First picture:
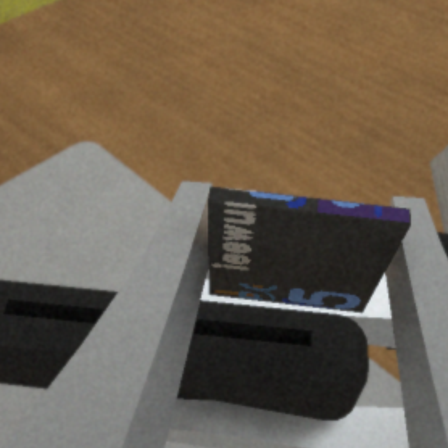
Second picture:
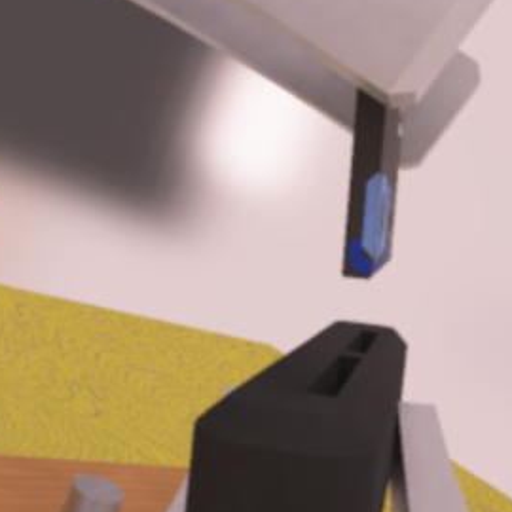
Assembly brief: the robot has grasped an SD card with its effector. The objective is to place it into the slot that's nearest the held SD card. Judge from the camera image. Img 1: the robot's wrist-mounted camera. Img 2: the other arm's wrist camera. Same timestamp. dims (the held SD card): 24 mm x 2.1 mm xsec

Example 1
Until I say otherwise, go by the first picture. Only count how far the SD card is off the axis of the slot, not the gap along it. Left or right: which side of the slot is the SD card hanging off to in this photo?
right
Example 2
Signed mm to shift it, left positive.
7.3 mm
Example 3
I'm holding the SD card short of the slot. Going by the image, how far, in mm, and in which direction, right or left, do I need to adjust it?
7.3 mm, left
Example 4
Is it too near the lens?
No
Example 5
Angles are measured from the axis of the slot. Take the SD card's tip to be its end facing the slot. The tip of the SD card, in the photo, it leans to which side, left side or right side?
left
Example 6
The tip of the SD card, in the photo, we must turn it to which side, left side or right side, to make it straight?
right
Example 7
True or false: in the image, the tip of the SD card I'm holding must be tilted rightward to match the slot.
True
